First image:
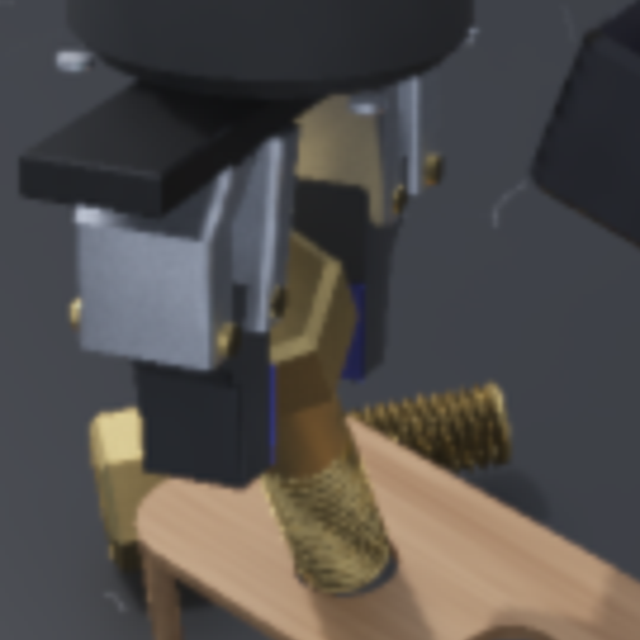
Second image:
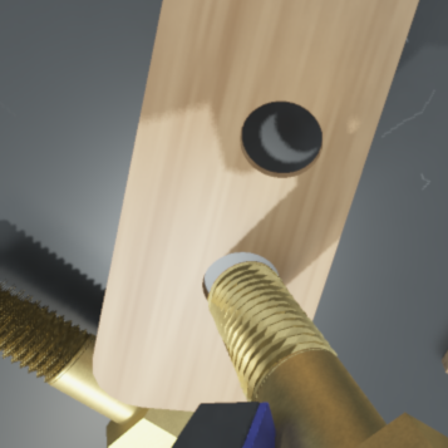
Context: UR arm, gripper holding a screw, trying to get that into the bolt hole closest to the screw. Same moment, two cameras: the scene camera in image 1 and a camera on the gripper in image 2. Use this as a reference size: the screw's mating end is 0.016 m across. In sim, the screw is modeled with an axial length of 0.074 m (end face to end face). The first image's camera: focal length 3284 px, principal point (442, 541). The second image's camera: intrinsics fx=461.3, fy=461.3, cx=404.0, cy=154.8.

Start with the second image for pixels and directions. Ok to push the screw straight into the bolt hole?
Not yet. Tilt the screw's rear end 20° left and 9° farther from the camera, pivoting on its tip. Shift the screw 0.8 mm left. Then slide it straight in.
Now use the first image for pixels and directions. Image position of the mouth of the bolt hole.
(346, 562)
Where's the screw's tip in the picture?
(342, 552)
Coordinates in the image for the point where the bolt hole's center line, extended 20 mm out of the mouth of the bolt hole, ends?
(337, 463)
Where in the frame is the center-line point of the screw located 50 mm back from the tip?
(277, 383)
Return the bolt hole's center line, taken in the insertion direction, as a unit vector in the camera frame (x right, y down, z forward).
[0.05, 0.78, 0.63]
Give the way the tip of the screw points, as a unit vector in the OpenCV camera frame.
[0.17, 0.50, 0.85]
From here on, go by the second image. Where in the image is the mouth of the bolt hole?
(241, 285)
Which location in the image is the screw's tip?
(244, 291)
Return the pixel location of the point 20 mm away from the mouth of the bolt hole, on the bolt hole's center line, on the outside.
(228, 345)
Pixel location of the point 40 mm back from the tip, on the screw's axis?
(312, 411)
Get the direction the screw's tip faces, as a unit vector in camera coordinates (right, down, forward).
[-0.55, -0.23, 0.80]
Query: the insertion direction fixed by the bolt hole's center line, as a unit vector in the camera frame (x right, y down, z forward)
[-0.20, -0.32, 0.93]
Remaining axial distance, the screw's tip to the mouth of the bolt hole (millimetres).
2.8 mm
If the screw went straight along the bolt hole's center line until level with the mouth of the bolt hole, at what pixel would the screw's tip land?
(245, 284)
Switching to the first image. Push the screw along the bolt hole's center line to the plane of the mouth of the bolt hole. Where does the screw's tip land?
(343, 565)
